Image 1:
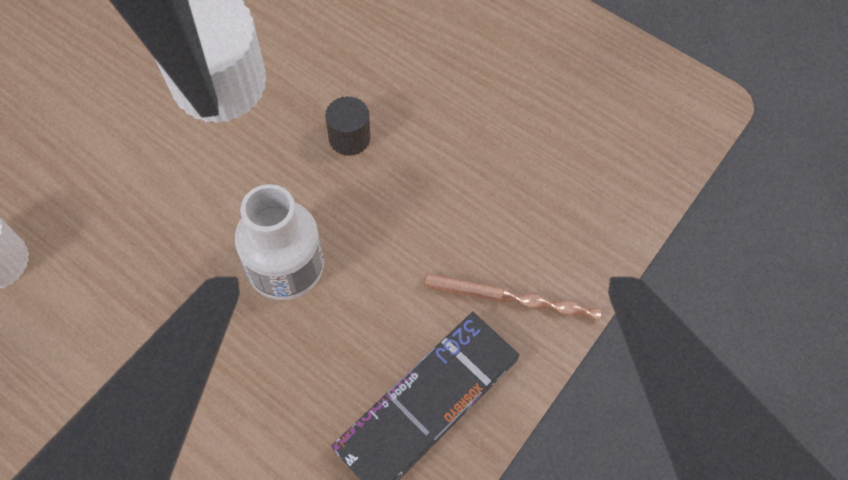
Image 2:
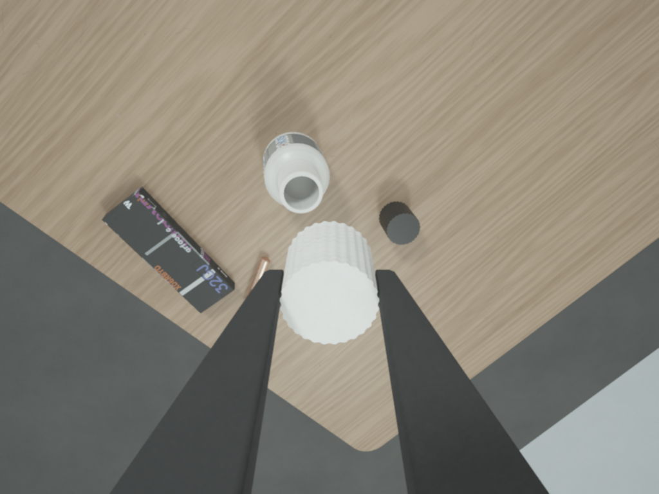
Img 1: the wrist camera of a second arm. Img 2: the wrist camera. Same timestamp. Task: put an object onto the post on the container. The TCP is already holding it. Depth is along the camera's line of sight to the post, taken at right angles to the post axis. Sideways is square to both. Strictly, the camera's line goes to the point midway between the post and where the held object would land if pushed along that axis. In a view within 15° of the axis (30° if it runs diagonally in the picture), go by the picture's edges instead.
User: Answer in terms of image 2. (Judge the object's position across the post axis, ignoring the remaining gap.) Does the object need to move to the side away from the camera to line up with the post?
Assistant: Yes
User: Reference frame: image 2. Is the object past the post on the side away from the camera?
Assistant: No
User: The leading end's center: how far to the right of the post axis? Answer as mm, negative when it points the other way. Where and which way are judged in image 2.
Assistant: +3.1
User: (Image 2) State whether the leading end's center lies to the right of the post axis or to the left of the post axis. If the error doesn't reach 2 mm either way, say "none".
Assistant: right
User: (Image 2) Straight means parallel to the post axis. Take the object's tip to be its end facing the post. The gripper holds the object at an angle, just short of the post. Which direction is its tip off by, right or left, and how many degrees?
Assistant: Right, 8 degrees
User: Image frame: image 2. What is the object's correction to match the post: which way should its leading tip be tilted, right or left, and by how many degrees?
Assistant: Left, 8 degrees
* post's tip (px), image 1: (267, 207)
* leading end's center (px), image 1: (218, 80)
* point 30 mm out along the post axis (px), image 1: (254, 163)
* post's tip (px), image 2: (301, 193)
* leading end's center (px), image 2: (329, 259)
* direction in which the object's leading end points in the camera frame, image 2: [0.00, -0.45, 0.89]
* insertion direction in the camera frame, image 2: [-0.14, -0.44, 0.89]
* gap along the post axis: 71.4 mm
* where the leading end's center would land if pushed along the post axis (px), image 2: (306, 186)
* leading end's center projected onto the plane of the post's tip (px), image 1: (258, 202)
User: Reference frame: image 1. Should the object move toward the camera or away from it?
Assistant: toward
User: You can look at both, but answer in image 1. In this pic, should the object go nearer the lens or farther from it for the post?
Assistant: Nearer
